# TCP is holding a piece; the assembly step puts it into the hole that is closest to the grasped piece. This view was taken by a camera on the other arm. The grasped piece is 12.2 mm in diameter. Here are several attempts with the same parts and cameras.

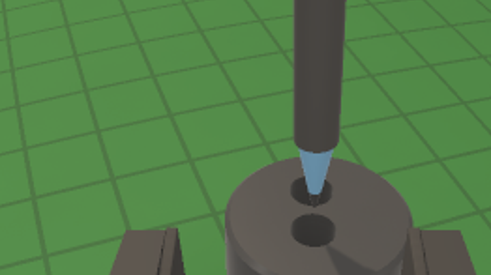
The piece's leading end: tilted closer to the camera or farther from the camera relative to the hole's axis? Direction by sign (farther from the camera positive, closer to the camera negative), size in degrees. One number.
-1
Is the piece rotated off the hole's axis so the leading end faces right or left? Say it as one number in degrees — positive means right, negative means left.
2
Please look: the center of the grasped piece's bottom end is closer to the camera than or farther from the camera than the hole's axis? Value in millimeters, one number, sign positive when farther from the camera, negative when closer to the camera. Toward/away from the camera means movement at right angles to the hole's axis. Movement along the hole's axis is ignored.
-1
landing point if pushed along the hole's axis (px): [312, 231]
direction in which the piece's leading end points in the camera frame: [0.00, 0.70, 0.72]
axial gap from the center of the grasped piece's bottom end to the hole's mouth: 10 mm

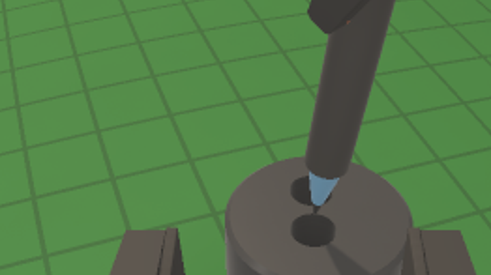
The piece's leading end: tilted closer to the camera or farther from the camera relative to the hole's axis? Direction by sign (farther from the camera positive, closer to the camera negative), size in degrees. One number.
11
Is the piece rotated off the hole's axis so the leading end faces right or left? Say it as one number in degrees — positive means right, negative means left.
-5
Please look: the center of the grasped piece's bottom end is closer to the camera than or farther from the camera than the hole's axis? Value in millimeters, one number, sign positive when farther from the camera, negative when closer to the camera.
0
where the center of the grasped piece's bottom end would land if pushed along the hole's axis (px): [313, 230]
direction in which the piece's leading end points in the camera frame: [-0.11, 0.52, 0.85]
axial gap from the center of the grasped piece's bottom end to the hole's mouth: 7 mm
